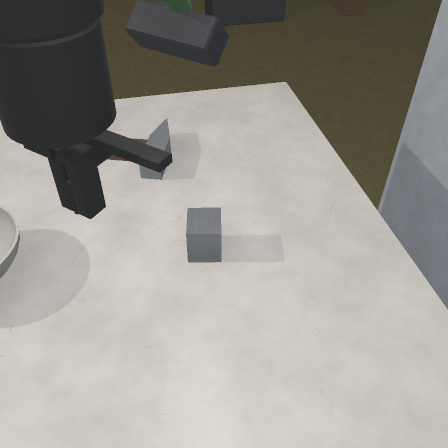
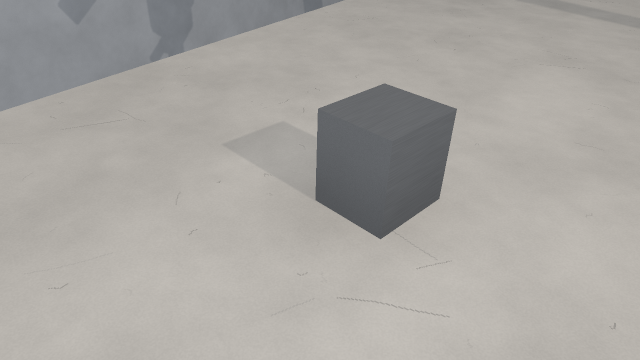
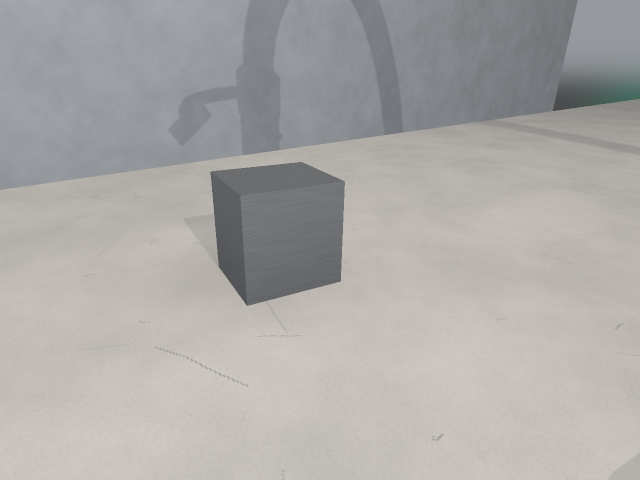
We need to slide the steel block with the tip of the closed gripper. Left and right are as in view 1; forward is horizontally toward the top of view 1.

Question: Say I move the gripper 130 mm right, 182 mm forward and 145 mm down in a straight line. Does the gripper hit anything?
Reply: No.
